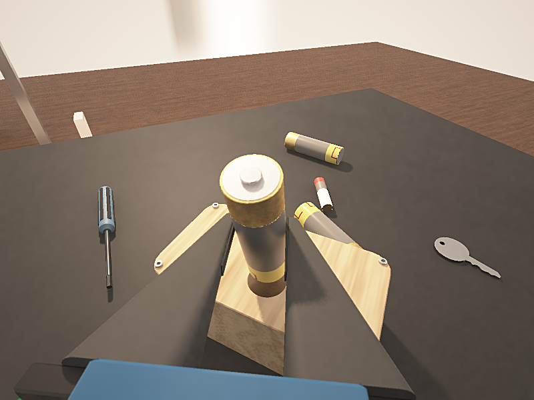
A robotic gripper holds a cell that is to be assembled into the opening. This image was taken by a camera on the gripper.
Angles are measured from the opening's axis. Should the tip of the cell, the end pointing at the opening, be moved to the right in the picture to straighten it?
No

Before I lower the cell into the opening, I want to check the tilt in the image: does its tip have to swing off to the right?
No

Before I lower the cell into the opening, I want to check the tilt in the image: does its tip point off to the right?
Yes

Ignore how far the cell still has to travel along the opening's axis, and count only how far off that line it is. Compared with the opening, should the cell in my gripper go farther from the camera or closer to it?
It should go closer to the camera.

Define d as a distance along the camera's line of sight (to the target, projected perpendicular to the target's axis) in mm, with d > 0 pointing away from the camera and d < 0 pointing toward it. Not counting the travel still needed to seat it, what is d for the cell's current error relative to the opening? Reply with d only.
2.3

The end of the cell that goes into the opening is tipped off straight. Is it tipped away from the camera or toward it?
away

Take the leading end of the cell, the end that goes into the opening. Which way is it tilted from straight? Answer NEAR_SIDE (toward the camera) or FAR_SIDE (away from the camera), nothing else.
FAR_SIDE
